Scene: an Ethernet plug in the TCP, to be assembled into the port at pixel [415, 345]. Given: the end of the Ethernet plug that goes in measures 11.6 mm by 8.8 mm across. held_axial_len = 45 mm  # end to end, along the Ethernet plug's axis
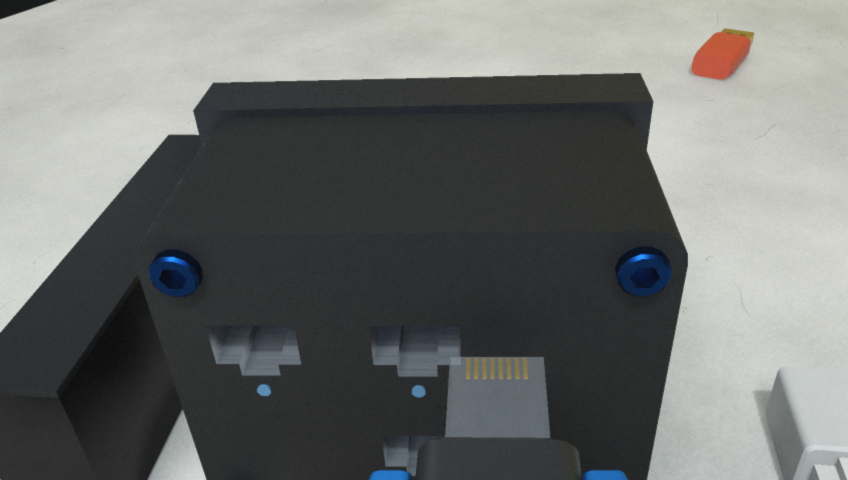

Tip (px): (497, 374)
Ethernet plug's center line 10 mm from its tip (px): (497, 436)
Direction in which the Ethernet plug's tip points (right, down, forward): [0.07, -0.57, 0.82]
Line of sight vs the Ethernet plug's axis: 45°
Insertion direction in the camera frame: [0.06, -0.57, 0.82]
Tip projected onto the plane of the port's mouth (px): (495, 339)
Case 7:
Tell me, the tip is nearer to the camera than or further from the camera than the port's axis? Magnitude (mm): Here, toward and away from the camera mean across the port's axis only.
1.6 mm nearer
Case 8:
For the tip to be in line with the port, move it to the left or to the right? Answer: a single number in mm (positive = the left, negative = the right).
10.8
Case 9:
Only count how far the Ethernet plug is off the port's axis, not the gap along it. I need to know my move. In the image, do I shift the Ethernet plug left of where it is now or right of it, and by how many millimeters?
Left of it, 10.8 mm
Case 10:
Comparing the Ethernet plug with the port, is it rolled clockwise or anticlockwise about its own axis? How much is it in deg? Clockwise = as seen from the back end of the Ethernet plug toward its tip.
1° anticlockwise
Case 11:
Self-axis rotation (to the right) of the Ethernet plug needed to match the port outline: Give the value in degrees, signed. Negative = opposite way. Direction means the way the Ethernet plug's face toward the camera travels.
1
